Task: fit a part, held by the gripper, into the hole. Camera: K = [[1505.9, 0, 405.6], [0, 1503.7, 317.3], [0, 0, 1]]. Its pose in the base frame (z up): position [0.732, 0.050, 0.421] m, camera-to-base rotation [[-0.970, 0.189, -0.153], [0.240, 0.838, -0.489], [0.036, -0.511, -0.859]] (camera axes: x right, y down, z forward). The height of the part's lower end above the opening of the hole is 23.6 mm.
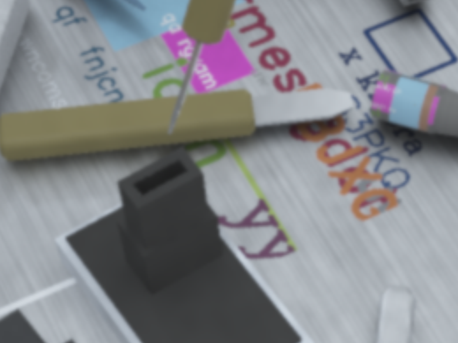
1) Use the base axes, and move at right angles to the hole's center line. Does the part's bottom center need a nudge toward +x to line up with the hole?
Yes
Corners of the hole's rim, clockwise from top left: (132, 183), (178, 159), (187, 170), (141, 195)
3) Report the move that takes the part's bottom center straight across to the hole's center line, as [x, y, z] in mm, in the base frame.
[5.6, -1.2, 0.0]
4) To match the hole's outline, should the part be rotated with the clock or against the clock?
with
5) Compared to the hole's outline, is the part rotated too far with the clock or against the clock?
against
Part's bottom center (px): (172, 127)
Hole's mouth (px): (160, 177)
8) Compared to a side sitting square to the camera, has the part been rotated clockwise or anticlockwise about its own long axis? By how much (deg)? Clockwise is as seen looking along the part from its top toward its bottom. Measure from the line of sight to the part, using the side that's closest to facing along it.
Clockwise, 3 deg
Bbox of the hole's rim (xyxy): [132, 159, 187, 195]
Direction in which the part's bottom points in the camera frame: [-0.34, 0.67, 0.66]
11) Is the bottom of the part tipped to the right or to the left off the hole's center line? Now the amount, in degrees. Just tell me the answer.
Left, 21 deg
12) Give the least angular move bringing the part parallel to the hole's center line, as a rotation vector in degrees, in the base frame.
[-9, 21, 0]
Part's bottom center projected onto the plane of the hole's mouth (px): (179, 177)
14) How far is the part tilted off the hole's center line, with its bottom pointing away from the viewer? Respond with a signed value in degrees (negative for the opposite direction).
-10
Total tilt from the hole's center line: 23 deg
